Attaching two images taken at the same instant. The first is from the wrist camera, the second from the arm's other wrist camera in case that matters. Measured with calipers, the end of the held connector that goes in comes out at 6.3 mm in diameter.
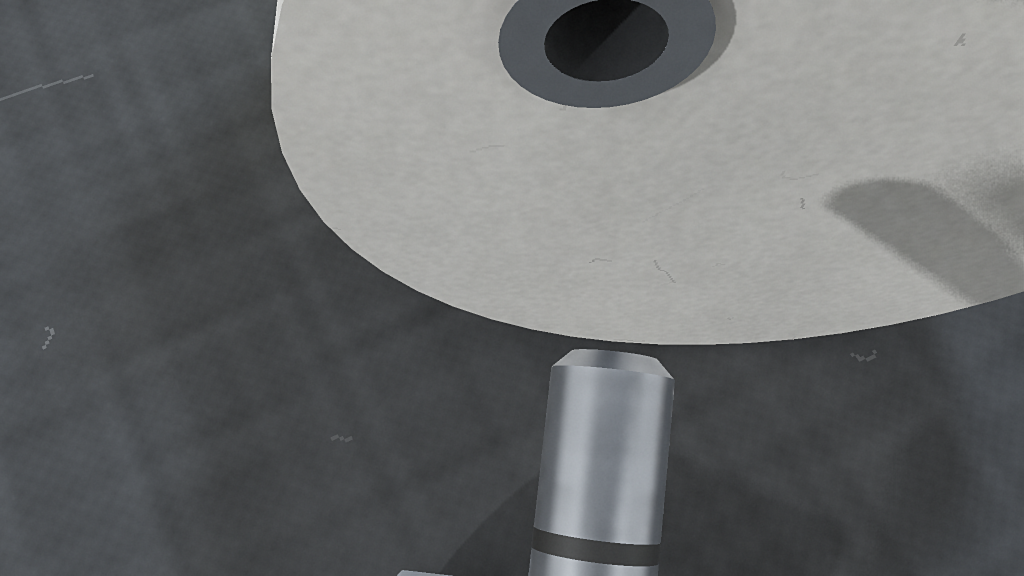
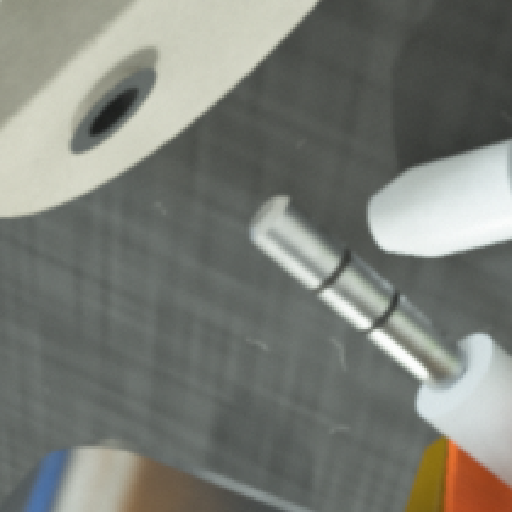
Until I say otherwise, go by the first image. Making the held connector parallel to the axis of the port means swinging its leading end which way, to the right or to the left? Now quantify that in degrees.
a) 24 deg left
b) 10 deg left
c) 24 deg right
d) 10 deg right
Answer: b
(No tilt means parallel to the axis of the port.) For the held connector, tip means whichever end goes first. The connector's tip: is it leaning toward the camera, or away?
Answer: toward
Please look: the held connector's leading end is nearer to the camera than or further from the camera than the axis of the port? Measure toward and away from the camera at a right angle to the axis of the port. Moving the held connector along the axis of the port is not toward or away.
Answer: further
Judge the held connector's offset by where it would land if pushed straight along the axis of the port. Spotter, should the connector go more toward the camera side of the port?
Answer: Yes
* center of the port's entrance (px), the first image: [606, 42]
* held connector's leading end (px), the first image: [614, 355]
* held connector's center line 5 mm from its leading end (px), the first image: [604, 453]
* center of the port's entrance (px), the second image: [113, 111]
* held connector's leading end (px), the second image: [262, 212]
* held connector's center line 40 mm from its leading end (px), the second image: [506, 420]
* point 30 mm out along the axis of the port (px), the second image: [336, 326]
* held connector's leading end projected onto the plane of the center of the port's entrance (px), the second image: [144, 97]
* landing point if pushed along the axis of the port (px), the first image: [594, 99]
